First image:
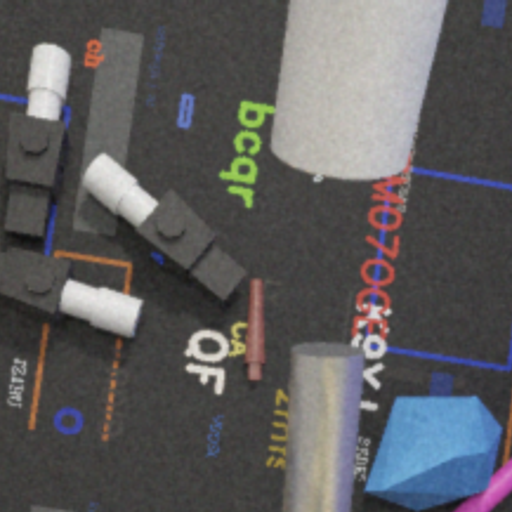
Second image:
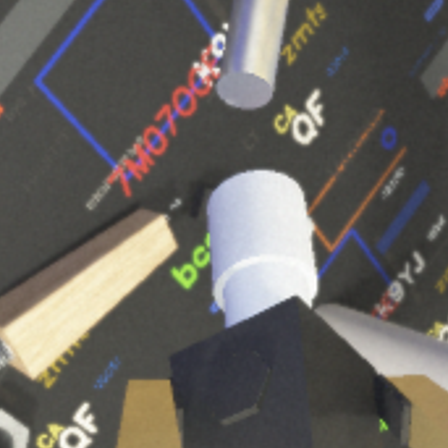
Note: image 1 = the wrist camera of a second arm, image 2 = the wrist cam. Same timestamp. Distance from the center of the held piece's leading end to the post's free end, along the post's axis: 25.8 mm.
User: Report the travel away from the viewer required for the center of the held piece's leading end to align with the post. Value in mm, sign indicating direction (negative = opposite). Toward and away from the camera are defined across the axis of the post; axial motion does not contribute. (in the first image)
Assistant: 6.3
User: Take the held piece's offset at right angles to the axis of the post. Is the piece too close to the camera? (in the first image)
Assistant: Yes.
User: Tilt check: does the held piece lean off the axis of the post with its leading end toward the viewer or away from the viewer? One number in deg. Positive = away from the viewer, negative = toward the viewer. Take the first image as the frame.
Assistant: 17.9
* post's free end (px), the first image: (328, 349)
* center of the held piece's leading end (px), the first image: (338, 155)
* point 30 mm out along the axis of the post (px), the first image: (345, 119)
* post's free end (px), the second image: (244, 90)
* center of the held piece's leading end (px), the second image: (255, 205)
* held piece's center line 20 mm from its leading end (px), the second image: (265, 291)
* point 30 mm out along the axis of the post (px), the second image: (218, 228)
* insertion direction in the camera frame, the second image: [0.18, -0.94, 0.30]
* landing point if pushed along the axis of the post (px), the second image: (275, 86)
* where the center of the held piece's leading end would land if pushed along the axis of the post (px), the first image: (323, 358)
